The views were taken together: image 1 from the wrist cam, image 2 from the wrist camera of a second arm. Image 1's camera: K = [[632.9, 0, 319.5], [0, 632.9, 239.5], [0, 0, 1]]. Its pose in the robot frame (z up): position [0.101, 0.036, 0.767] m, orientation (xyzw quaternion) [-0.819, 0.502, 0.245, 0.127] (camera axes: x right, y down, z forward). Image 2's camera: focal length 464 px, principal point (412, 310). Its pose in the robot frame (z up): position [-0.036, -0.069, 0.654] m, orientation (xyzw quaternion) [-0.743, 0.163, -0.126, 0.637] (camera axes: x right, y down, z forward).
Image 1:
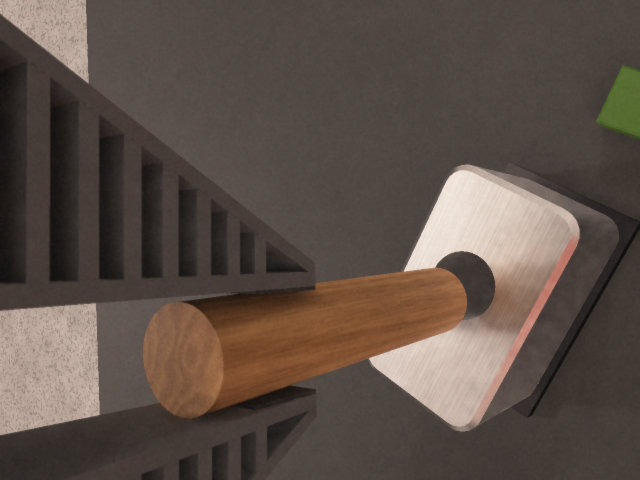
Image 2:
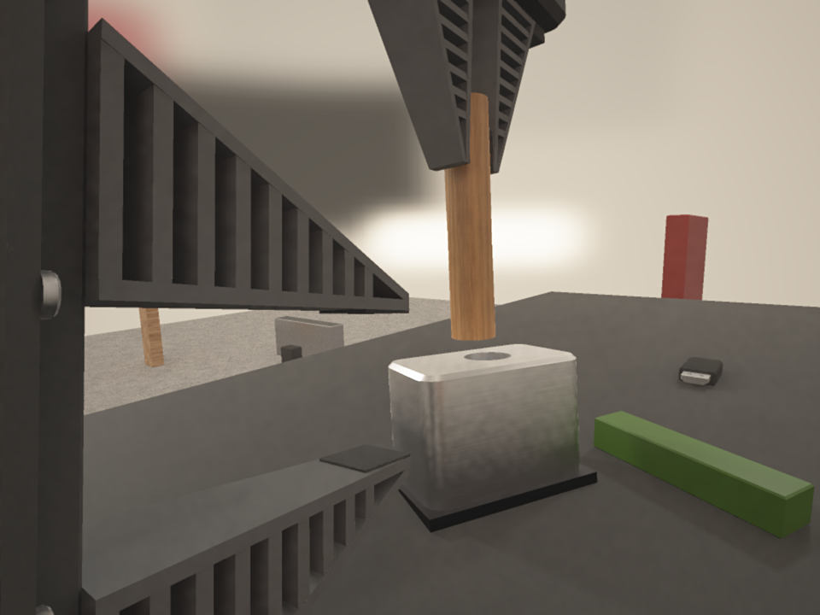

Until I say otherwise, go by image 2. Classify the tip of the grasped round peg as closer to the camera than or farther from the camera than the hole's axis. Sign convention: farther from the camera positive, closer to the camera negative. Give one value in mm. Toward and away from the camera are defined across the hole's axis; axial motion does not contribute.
-1.2
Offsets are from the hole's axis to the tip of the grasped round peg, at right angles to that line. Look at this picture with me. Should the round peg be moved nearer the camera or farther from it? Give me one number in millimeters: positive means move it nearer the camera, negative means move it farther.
-1.2 mm
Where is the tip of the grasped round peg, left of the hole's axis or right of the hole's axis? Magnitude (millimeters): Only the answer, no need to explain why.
4.8 mm left
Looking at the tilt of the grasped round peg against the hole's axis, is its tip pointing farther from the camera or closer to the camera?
farther
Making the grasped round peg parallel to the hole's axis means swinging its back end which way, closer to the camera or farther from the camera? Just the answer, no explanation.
farther
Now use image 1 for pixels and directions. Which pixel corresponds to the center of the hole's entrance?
(462, 285)
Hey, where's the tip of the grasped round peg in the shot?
(435, 300)
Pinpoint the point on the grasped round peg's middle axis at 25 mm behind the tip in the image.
(388, 311)
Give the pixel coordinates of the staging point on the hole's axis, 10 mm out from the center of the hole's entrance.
(445, 287)
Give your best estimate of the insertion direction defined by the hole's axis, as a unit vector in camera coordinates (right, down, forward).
[0.60, 0.01, 0.80]
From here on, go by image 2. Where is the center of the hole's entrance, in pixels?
(487, 356)
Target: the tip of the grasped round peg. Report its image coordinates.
(473, 336)
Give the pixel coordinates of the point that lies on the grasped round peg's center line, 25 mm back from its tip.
(470, 270)
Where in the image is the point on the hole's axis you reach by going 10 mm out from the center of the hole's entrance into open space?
(486, 330)
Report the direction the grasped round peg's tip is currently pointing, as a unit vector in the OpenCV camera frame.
[0.05, 0.99, 0.11]
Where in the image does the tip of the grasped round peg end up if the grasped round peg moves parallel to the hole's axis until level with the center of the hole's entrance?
(474, 357)
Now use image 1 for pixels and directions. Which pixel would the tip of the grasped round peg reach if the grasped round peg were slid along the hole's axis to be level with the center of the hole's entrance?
(449, 298)
